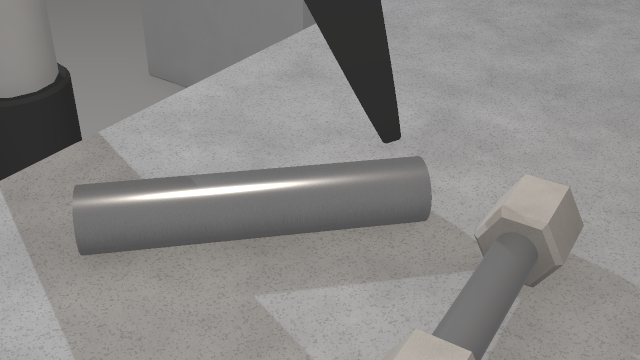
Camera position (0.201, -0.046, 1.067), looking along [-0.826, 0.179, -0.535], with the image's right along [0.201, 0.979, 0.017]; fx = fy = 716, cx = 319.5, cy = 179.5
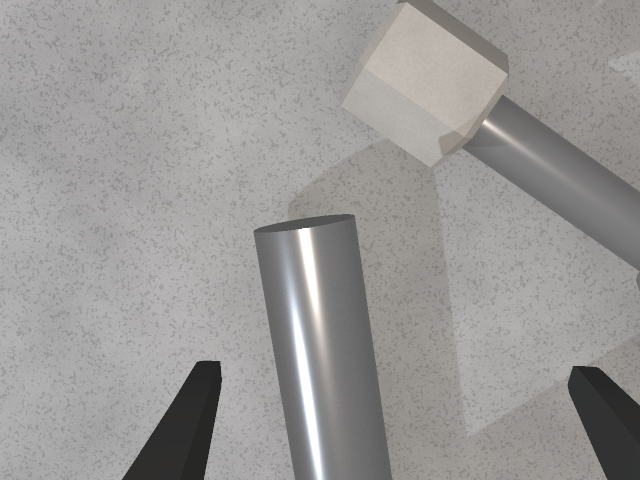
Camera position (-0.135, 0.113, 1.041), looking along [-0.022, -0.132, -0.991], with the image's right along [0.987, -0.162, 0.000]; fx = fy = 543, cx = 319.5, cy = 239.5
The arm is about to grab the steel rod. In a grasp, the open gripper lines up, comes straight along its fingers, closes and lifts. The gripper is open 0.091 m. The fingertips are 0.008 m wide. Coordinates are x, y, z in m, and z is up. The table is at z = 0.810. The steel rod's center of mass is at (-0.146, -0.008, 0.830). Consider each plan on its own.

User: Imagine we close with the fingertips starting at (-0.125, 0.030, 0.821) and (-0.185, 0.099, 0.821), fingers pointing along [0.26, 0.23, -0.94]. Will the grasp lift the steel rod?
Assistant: No

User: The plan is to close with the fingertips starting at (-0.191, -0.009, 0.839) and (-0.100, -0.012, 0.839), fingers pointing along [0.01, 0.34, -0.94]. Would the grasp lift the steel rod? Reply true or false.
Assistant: false

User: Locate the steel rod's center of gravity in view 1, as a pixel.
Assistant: (256, 203)
